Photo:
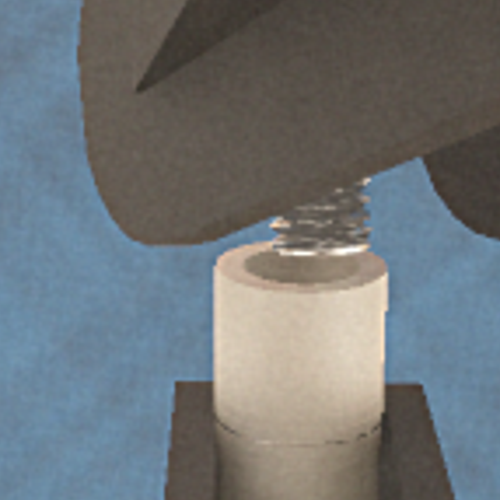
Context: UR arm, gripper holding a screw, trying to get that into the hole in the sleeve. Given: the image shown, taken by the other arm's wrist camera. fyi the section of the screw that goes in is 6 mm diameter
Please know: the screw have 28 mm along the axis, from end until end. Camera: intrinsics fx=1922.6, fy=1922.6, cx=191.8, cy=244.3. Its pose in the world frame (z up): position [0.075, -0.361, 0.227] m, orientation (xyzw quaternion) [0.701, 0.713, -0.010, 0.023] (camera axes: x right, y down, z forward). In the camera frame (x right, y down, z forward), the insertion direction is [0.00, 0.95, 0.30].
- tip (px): (322, 248)
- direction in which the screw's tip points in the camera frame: [0.06, 0.99, 0.16]
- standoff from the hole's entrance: 1 mm
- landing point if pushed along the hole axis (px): (321, 266)

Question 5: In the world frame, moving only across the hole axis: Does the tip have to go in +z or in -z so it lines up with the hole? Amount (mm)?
0 mm

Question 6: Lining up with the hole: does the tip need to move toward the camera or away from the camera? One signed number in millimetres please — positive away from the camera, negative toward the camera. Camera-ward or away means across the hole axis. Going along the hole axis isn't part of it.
0

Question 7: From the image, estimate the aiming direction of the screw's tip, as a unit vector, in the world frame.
[0.99, 0.07, -0.14]

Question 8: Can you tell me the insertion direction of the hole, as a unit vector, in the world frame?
[0.96, 0.00, -0.28]

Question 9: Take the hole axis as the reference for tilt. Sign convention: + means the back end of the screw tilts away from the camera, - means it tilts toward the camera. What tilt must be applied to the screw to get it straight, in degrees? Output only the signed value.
-8

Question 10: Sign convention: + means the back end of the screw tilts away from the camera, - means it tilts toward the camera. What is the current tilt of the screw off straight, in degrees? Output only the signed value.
+8

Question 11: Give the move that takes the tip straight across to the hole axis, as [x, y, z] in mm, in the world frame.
[0.0, -1.2, -0.1]
